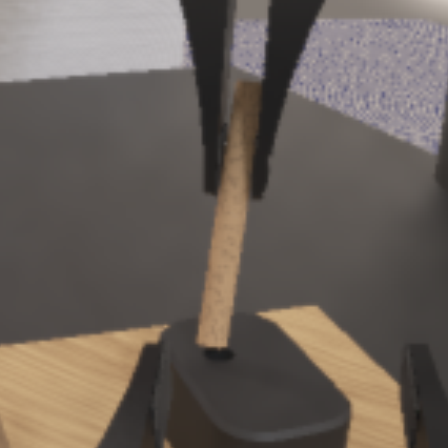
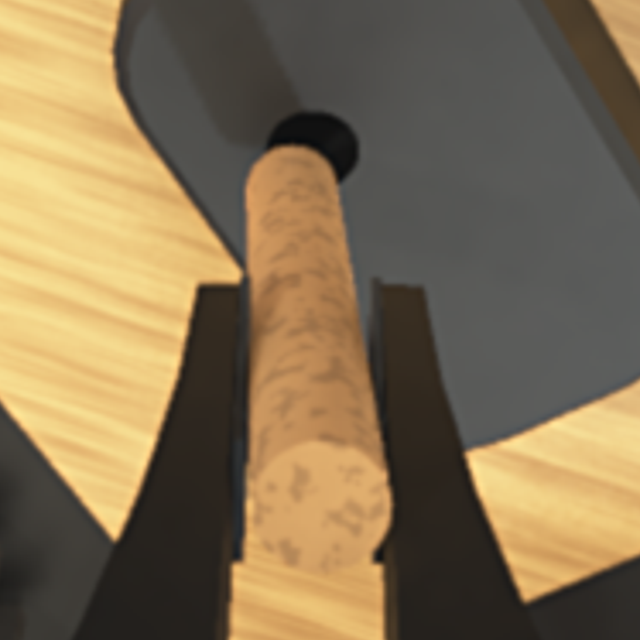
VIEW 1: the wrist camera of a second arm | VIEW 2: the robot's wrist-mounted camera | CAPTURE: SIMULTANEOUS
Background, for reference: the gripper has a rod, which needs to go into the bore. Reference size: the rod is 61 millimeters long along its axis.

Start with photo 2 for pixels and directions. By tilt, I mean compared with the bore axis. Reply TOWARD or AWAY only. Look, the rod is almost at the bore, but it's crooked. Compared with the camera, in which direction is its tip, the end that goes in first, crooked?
AWAY
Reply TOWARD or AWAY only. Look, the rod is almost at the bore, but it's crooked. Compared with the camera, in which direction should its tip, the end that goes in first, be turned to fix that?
TOWARD
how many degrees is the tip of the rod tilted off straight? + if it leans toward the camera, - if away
-18°
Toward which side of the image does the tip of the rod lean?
Left
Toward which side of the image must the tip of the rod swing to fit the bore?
Right
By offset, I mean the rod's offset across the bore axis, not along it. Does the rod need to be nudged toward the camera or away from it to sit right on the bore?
Toward it
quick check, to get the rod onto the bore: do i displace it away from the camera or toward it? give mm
toward the camera, 2 mm
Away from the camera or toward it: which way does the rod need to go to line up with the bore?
toward
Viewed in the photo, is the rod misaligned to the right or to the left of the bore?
Left
